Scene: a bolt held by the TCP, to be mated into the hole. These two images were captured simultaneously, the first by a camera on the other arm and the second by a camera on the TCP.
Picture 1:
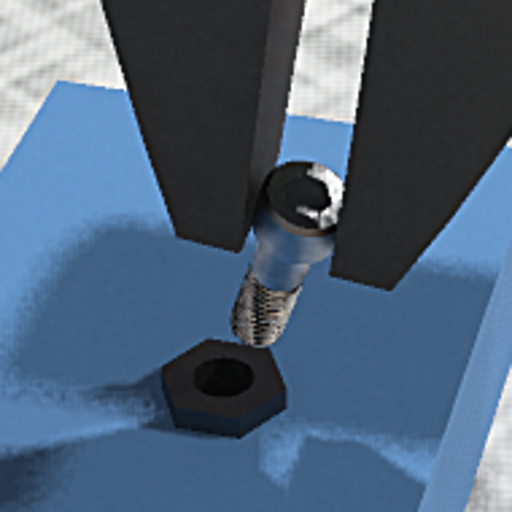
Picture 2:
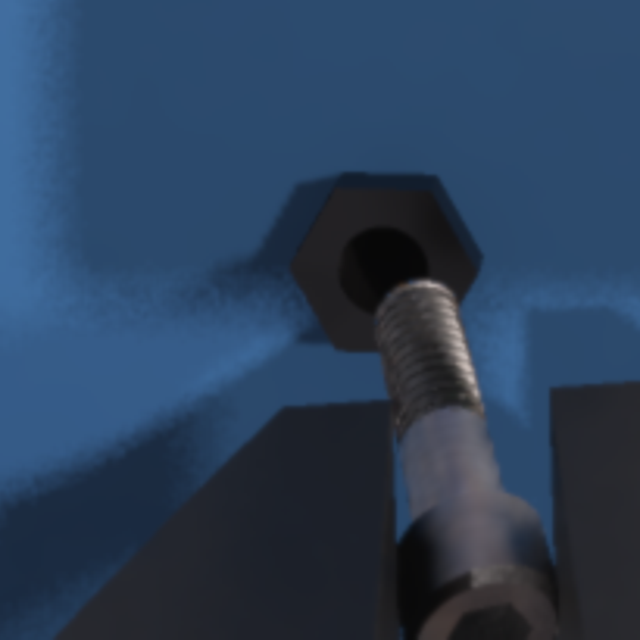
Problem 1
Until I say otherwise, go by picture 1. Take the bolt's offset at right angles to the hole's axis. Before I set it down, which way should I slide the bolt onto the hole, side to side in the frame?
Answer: Left
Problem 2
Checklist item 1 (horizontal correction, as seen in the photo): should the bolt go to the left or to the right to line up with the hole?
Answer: Left
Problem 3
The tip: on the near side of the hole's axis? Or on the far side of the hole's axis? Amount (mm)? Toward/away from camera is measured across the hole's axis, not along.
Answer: Near side, 0.4 mm
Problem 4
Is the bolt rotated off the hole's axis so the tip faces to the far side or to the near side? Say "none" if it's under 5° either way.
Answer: Far side
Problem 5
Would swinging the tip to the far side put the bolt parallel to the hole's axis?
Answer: No
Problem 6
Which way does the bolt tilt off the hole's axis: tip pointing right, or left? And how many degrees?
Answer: Left, 12°
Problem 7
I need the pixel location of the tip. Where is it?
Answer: [255, 324]
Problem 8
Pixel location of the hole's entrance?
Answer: [223, 377]
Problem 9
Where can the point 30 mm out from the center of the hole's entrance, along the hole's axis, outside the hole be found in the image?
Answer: [218, 149]
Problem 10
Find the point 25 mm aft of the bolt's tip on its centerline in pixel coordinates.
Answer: [307, 196]
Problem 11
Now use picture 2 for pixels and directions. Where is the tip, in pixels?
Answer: [415, 313]
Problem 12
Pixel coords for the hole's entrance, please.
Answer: [383, 271]
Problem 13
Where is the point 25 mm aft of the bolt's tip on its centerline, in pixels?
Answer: [486, 634]
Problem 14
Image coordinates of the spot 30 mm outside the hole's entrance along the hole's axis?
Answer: [294, 516]
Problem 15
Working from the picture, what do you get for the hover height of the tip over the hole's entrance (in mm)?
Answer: 7.5 mm
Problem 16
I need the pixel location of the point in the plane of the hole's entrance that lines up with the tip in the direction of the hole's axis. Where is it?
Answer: [431, 264]
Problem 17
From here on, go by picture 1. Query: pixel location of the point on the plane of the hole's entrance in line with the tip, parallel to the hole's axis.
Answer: [256, 379]
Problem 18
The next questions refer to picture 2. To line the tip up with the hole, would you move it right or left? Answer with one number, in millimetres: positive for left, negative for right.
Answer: 3.2
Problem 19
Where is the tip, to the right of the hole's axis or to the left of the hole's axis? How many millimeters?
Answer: Right, 3.2 mm
